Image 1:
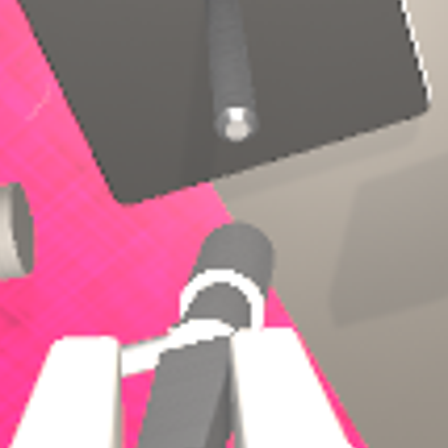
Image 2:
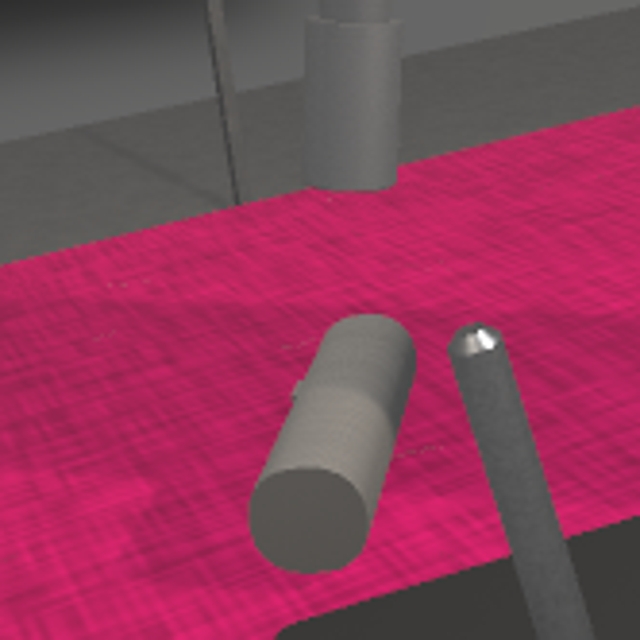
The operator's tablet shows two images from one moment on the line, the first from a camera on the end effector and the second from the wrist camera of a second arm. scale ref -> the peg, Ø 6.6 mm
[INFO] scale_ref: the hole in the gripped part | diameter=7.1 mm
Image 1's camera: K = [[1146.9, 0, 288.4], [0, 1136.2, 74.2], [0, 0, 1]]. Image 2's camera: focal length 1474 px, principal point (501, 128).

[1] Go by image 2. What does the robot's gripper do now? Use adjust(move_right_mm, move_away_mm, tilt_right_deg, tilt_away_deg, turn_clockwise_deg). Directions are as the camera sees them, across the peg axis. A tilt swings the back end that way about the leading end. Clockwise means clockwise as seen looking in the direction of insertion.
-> adjust(8.1, -4.8, -20, -3, 0)
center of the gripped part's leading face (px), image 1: (237, 256)
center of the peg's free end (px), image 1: (237, 129)
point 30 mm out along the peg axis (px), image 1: (252, 250)
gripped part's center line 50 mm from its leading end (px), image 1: (183, 437)
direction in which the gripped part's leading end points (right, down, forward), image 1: [0.07, -0.22, 0.97]
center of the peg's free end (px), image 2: (470, 329)
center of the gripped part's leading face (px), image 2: (348, 182)
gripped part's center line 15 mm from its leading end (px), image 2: (353, 51)
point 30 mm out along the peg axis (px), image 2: (393, 84)
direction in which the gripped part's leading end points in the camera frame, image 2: [-0.05, 0.99, 0.16]
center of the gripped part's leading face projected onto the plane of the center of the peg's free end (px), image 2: (398, 337)
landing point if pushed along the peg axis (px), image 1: (229, 179)
